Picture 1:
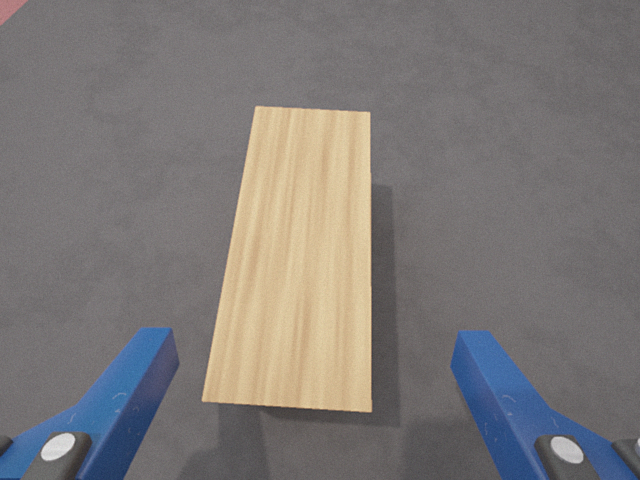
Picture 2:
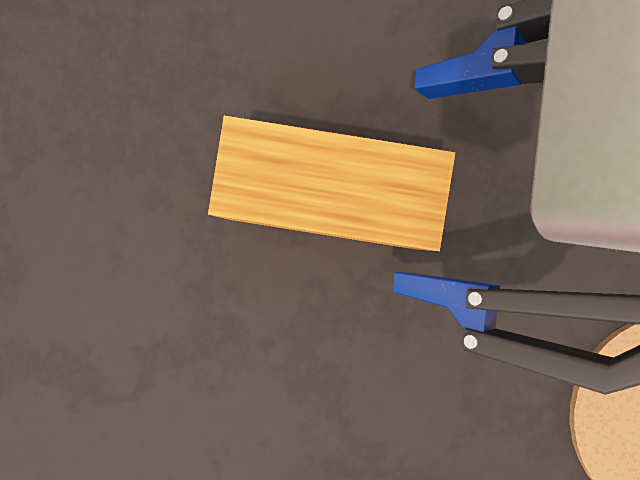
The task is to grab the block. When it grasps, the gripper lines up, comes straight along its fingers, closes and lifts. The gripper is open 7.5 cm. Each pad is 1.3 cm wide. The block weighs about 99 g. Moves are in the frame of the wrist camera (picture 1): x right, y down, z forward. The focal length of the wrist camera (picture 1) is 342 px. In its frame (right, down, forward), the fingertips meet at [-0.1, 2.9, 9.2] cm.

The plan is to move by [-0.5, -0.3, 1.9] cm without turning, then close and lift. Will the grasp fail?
No
